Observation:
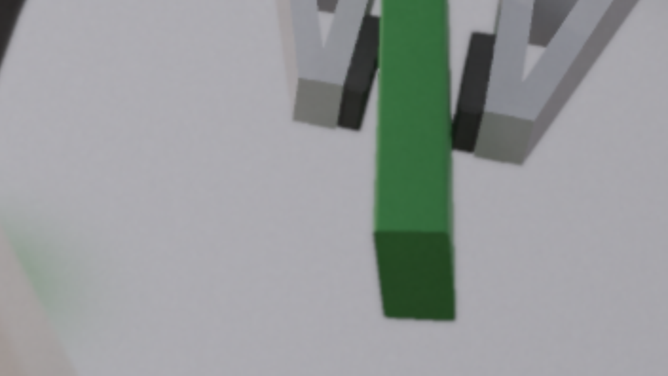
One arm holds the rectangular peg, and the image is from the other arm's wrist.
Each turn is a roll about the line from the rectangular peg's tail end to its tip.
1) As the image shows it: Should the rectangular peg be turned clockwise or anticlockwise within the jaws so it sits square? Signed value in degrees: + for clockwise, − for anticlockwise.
11.3
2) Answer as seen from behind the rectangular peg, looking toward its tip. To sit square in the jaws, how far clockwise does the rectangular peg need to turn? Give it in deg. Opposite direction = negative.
-11.3
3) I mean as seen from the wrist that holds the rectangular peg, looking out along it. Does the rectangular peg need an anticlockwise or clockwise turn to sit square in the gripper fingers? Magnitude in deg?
Anticlockwise, 11.3°
